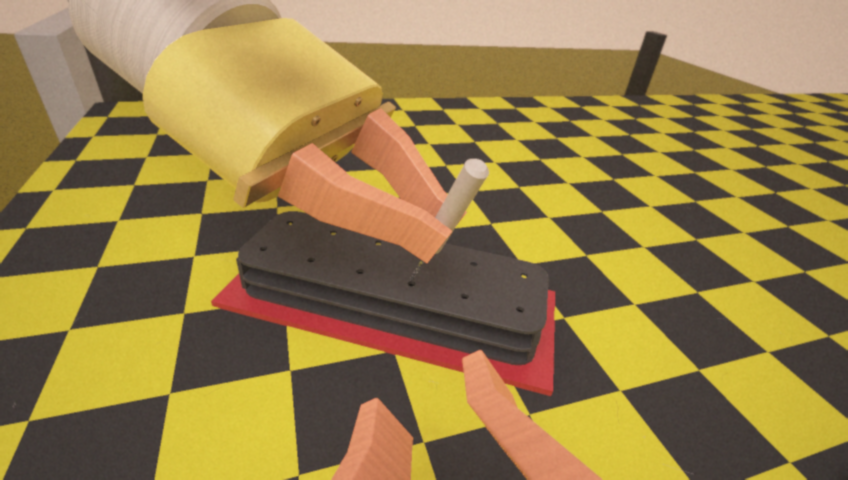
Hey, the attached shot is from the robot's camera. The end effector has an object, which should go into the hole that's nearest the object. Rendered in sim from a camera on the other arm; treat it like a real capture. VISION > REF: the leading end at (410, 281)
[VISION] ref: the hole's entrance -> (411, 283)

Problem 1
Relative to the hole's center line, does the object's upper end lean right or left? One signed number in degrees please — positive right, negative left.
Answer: +14.1
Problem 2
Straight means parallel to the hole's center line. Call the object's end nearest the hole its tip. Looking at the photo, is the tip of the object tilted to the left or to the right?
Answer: To the left.
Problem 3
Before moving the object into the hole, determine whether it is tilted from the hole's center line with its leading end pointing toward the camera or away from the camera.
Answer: Away
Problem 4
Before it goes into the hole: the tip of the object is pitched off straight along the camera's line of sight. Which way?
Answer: Away from the lens
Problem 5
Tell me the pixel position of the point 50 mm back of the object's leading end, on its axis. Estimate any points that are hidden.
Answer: (438, 232)
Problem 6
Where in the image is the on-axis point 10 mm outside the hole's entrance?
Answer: (412, 270)
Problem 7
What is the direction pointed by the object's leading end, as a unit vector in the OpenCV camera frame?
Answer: [-0.31, 0.54, 0.78]
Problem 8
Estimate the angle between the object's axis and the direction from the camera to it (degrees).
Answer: 33.3 degrees
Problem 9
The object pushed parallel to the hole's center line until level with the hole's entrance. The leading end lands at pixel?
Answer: (410, 283)
